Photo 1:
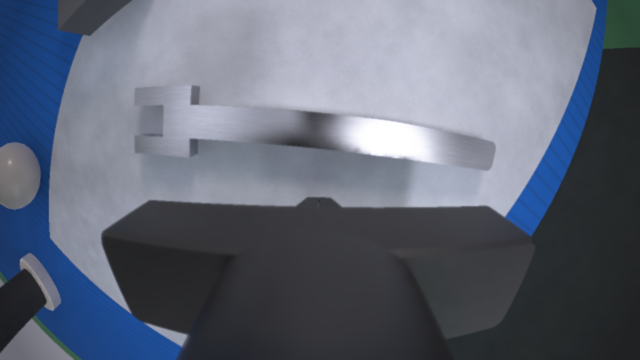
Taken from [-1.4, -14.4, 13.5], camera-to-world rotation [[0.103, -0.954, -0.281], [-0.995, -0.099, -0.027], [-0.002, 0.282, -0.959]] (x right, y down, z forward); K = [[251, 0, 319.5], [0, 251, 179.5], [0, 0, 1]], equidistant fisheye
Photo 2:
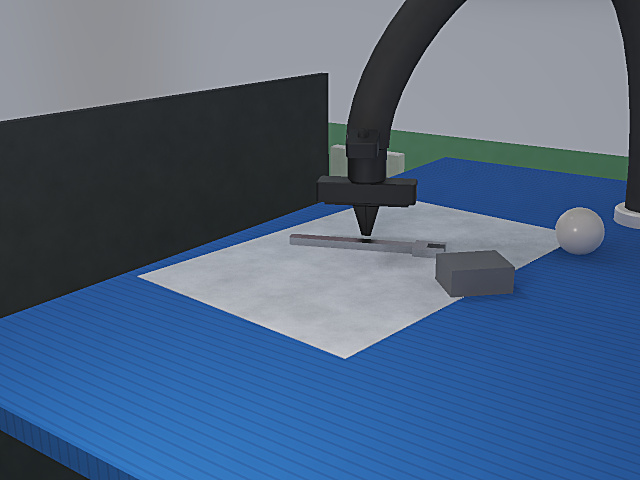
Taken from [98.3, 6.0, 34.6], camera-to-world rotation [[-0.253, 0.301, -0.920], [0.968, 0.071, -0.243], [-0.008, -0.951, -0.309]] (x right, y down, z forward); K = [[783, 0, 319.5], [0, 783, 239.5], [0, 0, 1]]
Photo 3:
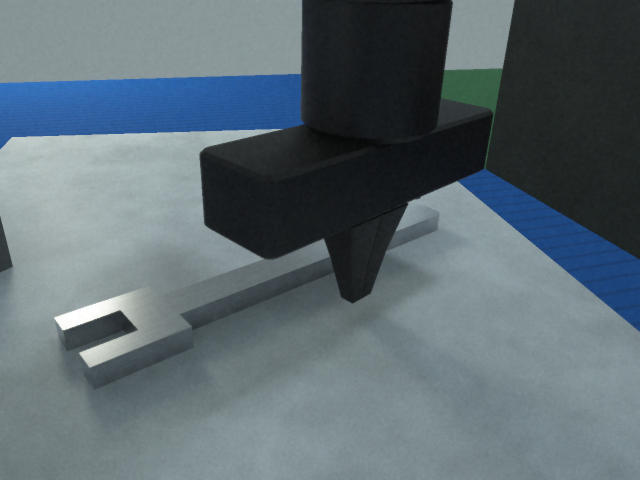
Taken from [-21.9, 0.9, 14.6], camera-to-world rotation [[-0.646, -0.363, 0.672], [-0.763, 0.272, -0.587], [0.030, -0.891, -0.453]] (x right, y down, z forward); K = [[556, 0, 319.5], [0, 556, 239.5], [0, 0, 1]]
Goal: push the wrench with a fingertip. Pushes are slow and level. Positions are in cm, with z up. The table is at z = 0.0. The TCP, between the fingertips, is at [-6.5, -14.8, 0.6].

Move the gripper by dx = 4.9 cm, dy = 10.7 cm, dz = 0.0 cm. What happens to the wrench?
It slides, and turns clockwise by about 15° (seen from above).

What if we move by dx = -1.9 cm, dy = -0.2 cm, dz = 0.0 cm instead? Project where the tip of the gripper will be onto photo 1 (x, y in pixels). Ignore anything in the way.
[318, 233]

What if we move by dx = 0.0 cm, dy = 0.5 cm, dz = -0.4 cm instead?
[310, 199]

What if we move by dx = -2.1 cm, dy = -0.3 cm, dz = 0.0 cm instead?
[319, 236]

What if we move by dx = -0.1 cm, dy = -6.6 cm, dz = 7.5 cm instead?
[499, 296]
